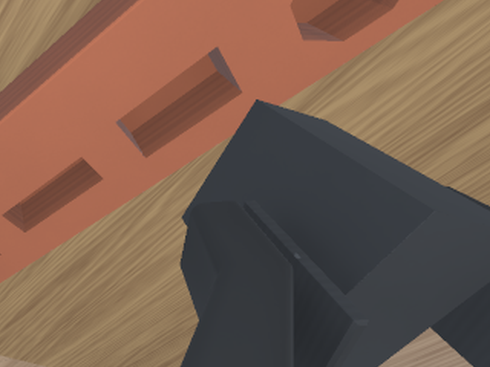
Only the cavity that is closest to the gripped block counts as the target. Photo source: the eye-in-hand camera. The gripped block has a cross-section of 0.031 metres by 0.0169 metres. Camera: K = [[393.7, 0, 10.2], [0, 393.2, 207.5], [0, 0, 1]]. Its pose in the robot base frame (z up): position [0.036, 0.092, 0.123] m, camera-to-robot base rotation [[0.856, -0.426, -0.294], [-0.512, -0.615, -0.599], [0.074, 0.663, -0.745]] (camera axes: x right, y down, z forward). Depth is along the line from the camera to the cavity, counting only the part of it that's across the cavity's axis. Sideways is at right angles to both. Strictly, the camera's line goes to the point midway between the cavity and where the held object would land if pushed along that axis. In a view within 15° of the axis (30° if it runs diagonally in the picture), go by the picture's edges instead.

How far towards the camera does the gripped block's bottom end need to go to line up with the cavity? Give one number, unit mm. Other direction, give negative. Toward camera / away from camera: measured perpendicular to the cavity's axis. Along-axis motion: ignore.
-0.7
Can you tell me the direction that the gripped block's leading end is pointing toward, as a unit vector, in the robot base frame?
[-0.01, -0.16, -0.99]
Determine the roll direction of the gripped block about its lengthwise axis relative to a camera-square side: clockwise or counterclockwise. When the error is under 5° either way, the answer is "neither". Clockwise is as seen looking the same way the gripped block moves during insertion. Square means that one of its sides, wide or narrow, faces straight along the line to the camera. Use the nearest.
counterclockwise
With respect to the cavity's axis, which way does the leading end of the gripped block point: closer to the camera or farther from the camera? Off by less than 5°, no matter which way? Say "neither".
farther
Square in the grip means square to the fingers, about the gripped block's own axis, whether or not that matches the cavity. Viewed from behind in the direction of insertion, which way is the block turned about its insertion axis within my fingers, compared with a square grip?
Clockwise
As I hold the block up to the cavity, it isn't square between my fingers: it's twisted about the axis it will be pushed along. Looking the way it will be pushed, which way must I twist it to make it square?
Counterclockwise
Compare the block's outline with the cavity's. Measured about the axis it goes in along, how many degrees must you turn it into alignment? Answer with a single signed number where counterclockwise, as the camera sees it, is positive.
-32 degrees
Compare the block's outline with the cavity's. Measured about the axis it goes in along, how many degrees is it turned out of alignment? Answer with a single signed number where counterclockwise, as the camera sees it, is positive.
+32 degrees
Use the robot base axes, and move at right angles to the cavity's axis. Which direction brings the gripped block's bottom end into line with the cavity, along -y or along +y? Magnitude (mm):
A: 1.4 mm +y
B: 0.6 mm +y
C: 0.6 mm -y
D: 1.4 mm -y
D
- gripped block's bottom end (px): (247, 172)
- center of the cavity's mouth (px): (178, 107)
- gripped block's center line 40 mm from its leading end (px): (385, 304)
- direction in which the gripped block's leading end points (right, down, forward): [0.00, -0.55, 0.83]
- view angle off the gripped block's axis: 41°
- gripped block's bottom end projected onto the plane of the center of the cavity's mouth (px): (184, 100)
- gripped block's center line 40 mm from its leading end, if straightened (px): (383, 326)
